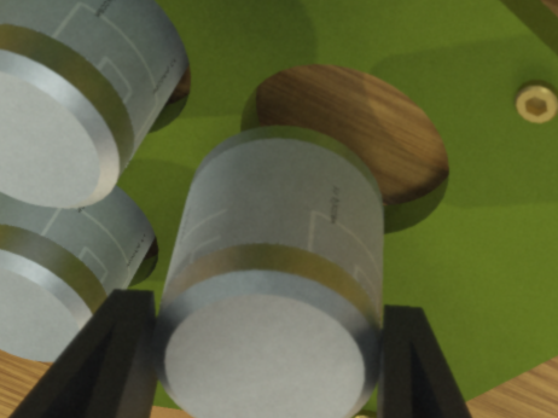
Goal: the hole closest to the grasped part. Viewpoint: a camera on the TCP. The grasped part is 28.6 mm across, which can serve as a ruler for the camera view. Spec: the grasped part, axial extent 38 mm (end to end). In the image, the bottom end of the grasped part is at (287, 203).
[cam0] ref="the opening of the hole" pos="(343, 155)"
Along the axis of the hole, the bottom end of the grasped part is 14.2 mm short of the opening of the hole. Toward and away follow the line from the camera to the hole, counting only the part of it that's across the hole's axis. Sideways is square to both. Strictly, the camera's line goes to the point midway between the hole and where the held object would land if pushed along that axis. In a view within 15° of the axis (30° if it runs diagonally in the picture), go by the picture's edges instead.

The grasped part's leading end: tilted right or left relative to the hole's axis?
Left

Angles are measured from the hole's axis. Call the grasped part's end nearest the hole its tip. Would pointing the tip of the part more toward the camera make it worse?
No
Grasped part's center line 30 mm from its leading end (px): (270, 332)
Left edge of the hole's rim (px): (243, 108)
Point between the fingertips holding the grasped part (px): (269, 337)
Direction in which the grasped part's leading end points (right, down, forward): [-0.03, -0.66, 0.75]
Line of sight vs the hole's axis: 44°
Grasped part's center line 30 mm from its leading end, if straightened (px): (217, 354)
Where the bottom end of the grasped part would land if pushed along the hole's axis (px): (315, 142)
